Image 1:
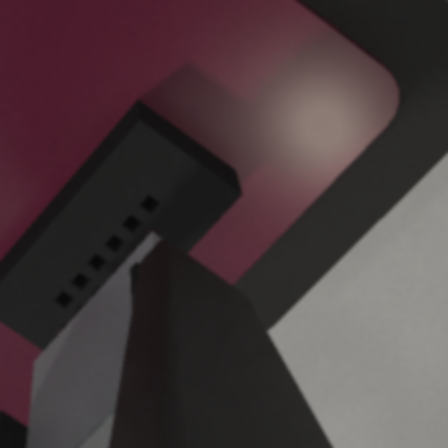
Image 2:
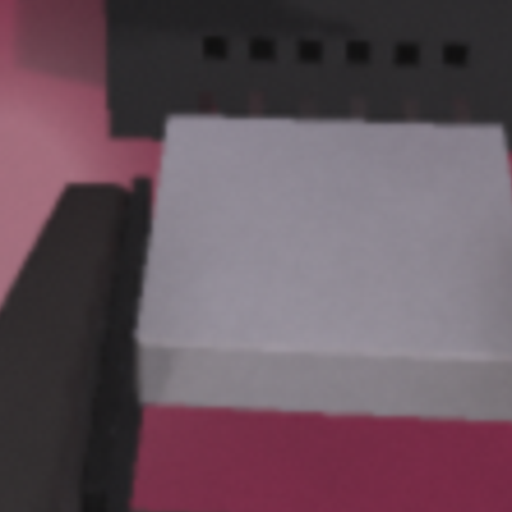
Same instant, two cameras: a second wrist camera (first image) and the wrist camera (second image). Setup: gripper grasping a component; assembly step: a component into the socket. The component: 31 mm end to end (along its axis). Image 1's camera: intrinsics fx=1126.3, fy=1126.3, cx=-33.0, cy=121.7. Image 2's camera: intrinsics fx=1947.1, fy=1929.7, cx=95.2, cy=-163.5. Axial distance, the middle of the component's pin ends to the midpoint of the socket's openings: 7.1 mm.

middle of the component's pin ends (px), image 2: (332, 101)
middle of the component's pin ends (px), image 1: (106, 280)
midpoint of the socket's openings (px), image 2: (333, 52)
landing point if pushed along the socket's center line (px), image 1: (106, 252)
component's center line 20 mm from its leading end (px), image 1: (107, 375)
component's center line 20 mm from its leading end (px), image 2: (334, 264)
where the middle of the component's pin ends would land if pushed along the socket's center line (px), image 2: (332, 53)
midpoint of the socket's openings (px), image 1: (106, 253)
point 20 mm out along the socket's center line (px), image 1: (107, 339)
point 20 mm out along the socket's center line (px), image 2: (334, 199)
